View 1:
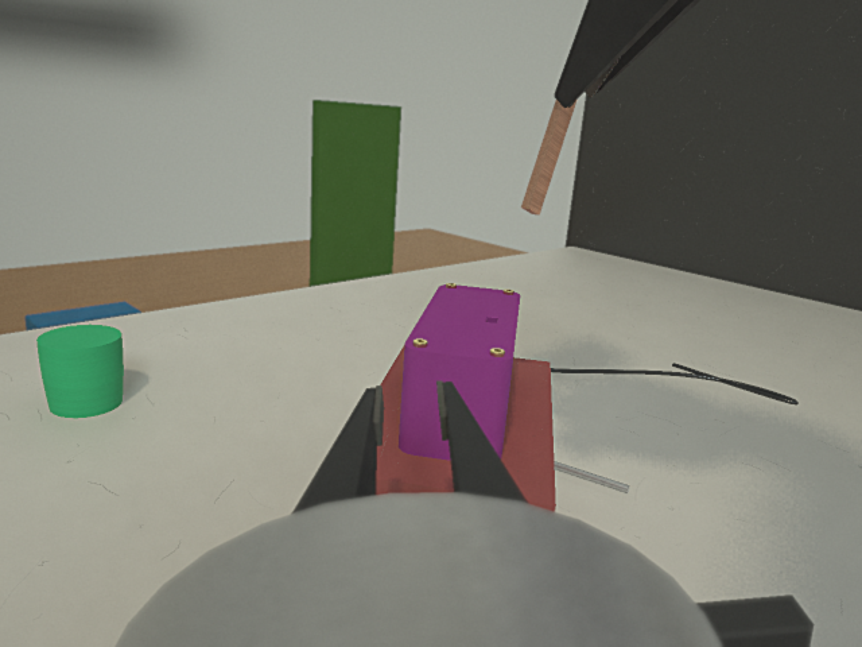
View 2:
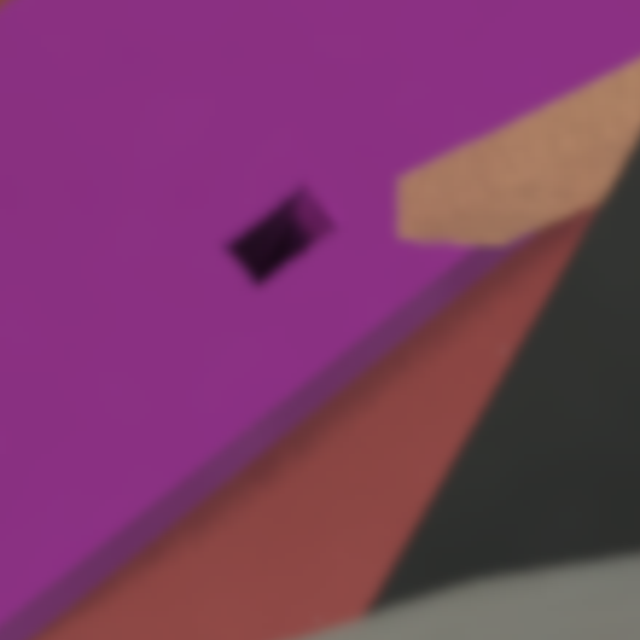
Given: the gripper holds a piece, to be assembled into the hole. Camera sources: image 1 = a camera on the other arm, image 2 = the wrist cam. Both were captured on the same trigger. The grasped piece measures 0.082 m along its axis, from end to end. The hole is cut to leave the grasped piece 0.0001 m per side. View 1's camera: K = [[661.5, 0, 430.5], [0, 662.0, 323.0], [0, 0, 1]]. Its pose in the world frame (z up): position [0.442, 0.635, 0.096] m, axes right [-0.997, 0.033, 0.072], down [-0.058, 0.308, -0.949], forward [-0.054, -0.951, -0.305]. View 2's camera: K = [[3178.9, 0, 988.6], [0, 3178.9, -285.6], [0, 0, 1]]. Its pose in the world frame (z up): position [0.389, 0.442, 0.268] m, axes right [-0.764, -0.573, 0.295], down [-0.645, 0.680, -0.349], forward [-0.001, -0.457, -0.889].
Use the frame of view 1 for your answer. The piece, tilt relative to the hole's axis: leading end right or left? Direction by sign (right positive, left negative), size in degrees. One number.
-12

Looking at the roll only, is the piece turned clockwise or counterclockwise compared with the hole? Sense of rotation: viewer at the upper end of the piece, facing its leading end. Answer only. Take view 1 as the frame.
clockwise

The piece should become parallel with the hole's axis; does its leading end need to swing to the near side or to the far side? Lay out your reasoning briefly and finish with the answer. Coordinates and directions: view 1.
If it were straight, the piece would be seen about 82° from end-on
It's seen about 101° from end-on
Its upper end leans 101 - 82 = 19° to the far side, so its leading end points to the near side
=> far side
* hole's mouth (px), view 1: (491, 319)
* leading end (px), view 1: (530, 211)
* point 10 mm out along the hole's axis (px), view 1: (494, 294)
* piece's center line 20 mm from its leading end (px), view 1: (546, 160)
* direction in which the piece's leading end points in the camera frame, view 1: [-0.31, 0.95, 0.01]
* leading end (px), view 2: (447, 213)
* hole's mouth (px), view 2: (282, 234)
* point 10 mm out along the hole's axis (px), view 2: (296, 206)
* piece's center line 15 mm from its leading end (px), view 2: (570, 155)
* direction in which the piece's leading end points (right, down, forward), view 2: [-0.63, 0.35, 0.70]
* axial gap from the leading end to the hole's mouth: 43.1 mm
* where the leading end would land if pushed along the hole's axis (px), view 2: (366, 331)
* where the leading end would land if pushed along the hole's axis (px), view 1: (517, 322)
